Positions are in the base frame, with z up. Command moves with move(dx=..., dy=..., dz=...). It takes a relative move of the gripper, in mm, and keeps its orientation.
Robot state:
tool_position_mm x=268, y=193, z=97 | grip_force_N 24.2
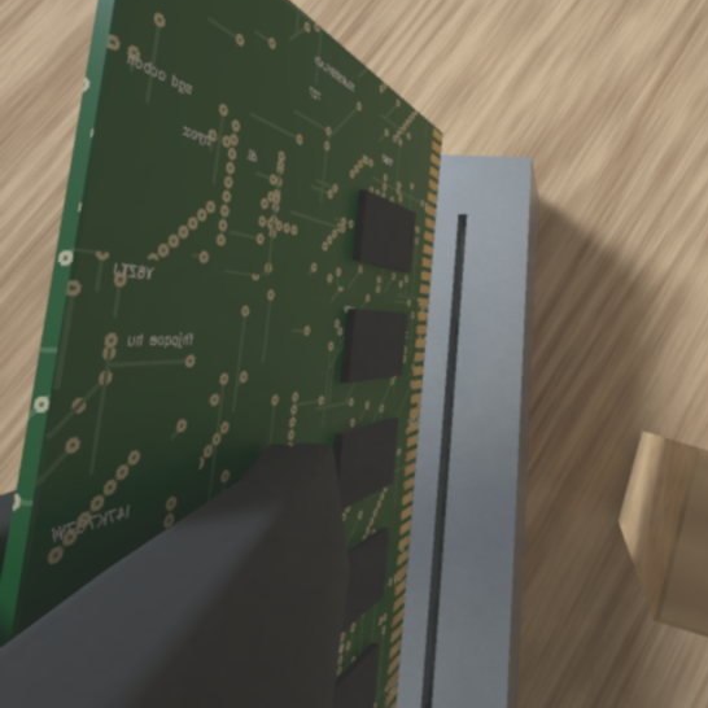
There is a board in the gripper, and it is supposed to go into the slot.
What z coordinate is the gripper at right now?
97 mm
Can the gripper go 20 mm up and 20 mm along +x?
move(dx=20, dy=0, dz=20)
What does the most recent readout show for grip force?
24.2 N
